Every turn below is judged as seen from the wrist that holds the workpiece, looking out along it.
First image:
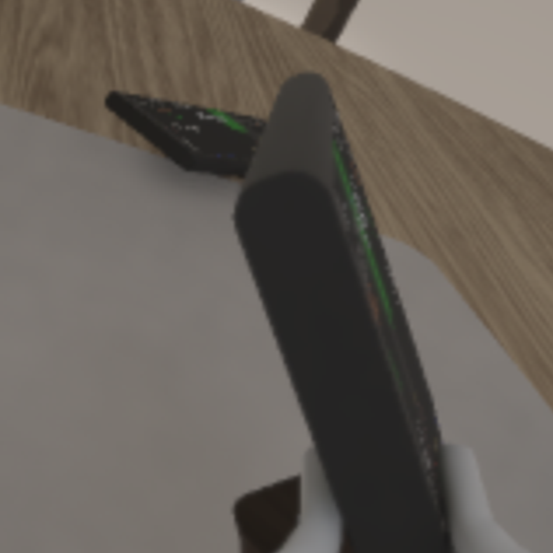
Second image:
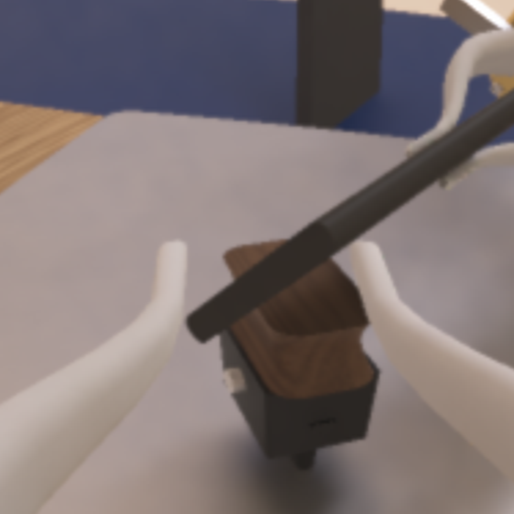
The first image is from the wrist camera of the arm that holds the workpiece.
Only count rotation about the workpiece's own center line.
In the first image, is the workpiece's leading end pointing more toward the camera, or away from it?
Away
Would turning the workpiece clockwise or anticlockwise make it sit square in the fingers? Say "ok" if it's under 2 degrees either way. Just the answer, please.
Clockwise
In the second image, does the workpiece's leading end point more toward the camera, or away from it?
Toward
